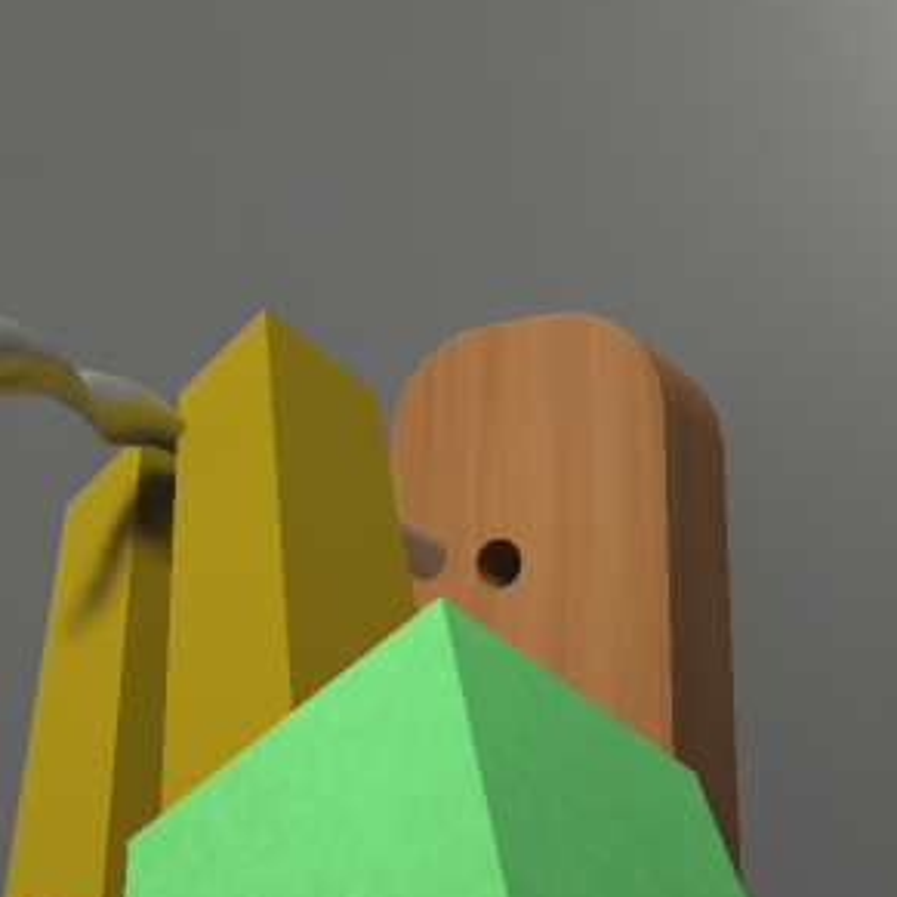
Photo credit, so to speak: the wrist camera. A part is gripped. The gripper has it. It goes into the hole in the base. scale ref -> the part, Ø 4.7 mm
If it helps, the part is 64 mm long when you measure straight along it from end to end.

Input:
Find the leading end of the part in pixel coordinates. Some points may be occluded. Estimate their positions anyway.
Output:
(426, 557)
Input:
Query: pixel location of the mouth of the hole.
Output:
(498, 563)
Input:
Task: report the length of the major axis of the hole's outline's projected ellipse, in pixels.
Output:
50 px
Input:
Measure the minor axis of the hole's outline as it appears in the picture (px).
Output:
45 px
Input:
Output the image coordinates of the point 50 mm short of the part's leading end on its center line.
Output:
(76, 392)
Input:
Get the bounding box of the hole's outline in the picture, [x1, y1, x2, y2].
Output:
[476, 538, 521, 588]
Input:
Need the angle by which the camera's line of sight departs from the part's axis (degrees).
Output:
29 degrees
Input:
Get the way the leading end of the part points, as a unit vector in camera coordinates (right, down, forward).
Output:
[0.58, 0.31, 0.75]
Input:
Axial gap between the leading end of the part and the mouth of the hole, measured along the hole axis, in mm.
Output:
16.3 mm
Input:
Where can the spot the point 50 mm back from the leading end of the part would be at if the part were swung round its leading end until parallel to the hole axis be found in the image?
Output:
(29, 434)
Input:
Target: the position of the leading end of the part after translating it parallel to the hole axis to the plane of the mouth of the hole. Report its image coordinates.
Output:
(509, 583)
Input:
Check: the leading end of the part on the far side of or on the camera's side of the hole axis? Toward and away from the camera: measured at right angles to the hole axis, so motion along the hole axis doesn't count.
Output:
Camera's side
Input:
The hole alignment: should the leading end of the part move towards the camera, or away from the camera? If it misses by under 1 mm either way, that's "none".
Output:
Away
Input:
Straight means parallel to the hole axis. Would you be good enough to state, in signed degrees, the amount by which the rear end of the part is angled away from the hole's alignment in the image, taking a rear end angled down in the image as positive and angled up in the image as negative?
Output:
-4°
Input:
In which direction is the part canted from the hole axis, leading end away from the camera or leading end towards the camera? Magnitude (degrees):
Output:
Away, 3 degrees
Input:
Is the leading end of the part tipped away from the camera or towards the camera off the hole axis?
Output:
Away
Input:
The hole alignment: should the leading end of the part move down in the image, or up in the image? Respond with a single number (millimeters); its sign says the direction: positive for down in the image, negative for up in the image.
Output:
-1.6
